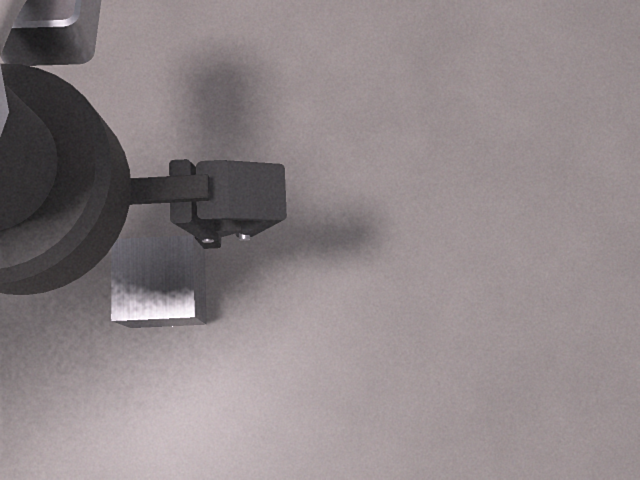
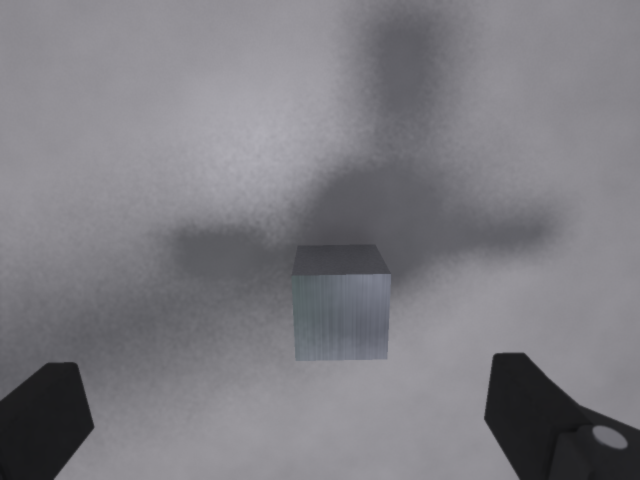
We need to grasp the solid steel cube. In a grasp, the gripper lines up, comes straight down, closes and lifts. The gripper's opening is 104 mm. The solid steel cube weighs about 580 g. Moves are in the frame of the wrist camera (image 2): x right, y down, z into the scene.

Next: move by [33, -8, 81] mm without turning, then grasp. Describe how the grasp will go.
It's held firmly, and lifts cleanly.

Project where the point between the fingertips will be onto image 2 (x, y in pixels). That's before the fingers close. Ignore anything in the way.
[367, 302]

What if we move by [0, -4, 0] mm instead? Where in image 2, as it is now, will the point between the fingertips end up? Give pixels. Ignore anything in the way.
[286, 374]

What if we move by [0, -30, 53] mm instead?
[299, 262]
